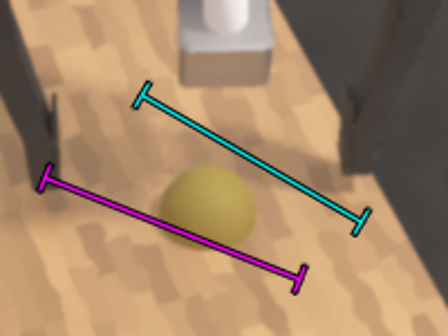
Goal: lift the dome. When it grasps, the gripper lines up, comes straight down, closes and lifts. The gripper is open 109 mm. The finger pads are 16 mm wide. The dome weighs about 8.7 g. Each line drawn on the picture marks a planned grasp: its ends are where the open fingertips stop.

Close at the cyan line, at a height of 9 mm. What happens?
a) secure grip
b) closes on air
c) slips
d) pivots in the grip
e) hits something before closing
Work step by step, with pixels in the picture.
Open fingertips: (142, 95) and (361, 222)
Way in: clear.
Between the pads: nothing. They close 3 mm to the side of it.
Answer: b
